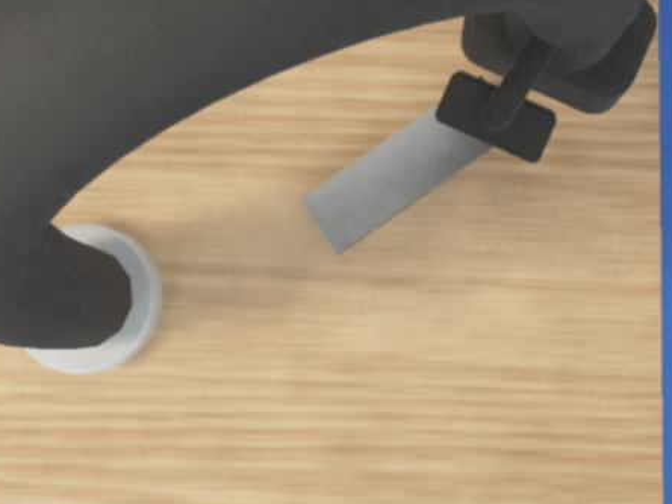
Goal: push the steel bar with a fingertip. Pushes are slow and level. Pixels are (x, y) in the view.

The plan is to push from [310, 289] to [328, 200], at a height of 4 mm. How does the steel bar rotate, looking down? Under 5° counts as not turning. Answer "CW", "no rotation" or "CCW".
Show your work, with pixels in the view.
In the view, it goes mostly up.
The center of mass is at [410, 165].
The push's line passes left of the center of mass.
Pushing up, left of the center of mass, turns it clockwise.
Answer: CW
